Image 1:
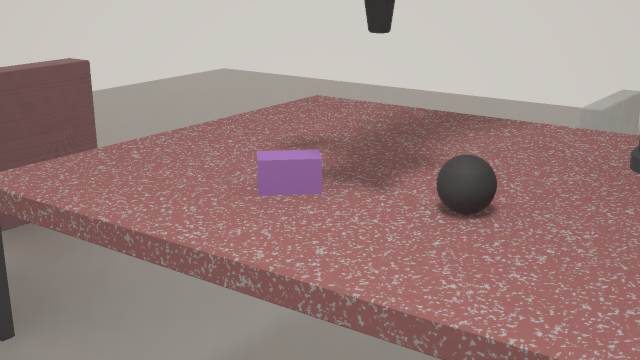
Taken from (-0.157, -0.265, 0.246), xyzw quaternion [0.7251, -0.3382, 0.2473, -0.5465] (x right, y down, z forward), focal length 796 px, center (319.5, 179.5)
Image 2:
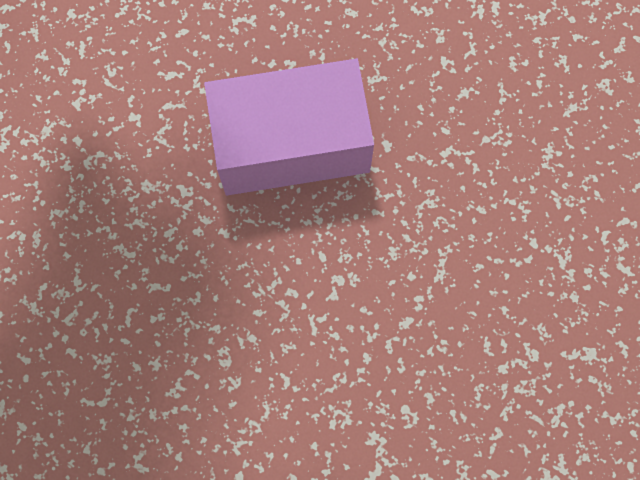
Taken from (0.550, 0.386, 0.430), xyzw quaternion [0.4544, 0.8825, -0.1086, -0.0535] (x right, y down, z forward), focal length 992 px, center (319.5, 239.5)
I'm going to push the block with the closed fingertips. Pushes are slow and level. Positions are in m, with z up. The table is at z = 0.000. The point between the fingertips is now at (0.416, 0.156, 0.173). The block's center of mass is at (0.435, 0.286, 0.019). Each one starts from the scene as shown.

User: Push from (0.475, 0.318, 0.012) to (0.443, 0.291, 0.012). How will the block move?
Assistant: It slides along with almost no turn.

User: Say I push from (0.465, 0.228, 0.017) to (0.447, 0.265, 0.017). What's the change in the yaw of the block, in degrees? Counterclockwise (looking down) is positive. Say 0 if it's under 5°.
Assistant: 0

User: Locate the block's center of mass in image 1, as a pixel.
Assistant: (289, 172)

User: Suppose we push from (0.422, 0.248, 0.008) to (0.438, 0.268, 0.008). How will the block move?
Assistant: It slides, and turns counterclockwise by about 25° (seen from above).

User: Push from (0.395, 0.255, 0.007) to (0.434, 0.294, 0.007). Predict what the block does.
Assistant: It slides, and turns clockwise by about 25° (seen from above).

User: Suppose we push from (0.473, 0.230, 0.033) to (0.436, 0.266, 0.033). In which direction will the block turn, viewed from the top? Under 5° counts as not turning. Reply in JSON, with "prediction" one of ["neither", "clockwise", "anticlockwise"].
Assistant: {"prediction": "clockwise"}

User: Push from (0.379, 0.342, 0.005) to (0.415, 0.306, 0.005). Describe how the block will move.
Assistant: It slides along with almost no turn.
